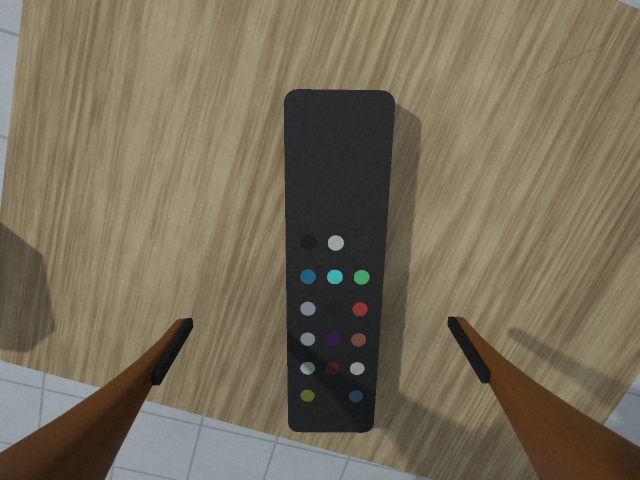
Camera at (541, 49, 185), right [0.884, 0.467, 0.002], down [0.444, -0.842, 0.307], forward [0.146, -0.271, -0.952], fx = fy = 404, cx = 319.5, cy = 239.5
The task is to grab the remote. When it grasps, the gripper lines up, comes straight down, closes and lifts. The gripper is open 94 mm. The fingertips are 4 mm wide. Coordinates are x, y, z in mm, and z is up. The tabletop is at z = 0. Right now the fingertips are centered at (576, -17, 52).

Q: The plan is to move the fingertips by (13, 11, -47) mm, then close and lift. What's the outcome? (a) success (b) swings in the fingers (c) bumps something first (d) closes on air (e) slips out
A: a

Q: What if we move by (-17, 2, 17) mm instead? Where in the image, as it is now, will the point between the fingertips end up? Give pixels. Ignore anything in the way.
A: (276, 319)

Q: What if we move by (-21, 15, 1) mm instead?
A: (288, 263)

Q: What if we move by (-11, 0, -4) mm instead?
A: (295, 303)

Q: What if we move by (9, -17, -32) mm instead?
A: (321, 323)

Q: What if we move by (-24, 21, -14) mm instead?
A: (290, 232)

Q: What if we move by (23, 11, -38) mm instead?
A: (375, 281)
